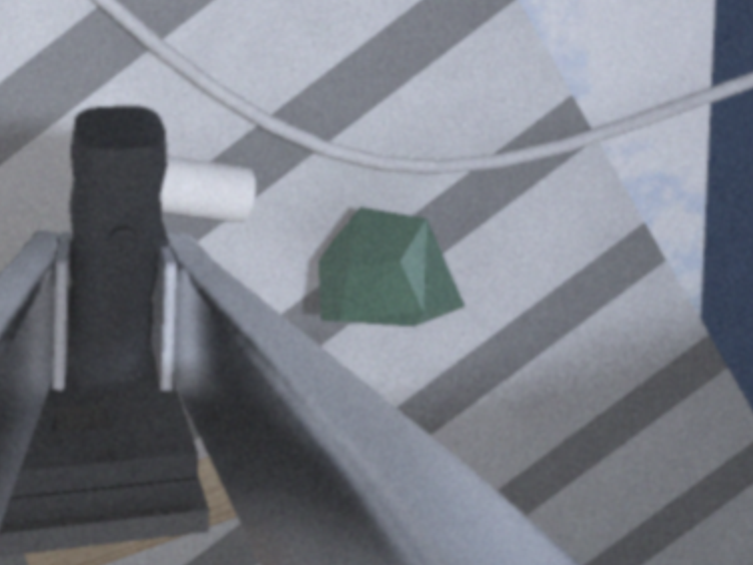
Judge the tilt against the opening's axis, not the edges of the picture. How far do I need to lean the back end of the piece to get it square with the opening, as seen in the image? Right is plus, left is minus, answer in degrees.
-2°
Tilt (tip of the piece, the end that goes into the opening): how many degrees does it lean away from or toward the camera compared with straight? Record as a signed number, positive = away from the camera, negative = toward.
15°
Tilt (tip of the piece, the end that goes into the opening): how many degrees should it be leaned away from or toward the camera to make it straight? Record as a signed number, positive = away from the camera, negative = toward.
-15°
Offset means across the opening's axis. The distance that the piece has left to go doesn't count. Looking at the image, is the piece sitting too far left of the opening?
No
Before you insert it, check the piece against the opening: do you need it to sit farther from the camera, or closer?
Farther
